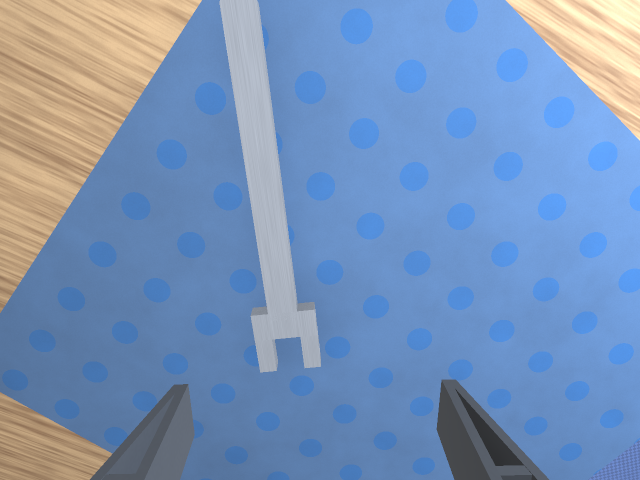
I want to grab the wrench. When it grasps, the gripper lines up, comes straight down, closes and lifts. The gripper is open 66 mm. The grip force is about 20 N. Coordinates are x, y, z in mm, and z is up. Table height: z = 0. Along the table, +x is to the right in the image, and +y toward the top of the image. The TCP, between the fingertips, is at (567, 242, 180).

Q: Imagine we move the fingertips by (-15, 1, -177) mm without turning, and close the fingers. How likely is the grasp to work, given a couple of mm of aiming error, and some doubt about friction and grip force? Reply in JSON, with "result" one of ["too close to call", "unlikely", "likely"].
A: {"result": "likely"}

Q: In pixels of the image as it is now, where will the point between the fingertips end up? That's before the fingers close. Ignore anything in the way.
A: (291, 221)

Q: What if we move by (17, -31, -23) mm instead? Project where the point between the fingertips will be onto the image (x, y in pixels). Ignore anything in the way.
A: (366, 434)

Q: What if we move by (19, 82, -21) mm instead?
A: (390, 84)
